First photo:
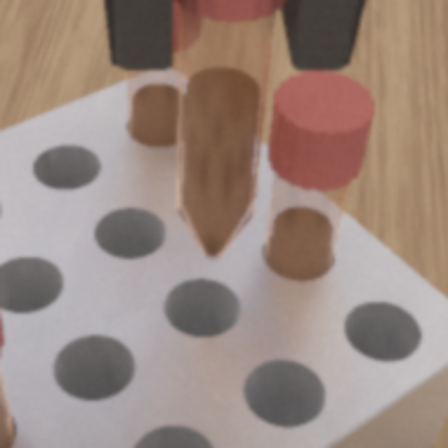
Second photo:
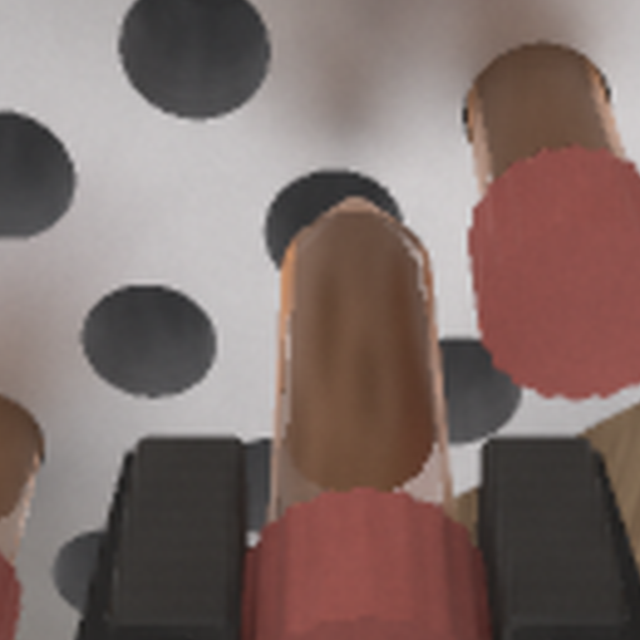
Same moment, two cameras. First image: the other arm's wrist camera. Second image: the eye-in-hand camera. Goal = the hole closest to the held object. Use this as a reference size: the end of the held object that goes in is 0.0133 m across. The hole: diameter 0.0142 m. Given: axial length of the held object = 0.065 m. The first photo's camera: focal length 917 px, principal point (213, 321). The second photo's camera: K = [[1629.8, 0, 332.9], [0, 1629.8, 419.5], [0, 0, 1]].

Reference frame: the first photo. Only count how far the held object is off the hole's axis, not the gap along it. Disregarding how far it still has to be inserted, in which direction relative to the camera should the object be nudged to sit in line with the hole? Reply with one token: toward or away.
toward
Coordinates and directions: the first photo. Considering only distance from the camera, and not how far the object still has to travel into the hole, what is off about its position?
It is too far from the camera
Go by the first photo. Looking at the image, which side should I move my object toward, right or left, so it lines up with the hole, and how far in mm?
Left, 1.3 mm
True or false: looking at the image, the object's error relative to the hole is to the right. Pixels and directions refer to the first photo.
True
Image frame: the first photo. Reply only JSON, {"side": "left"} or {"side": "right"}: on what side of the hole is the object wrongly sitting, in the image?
{"side": "right"}
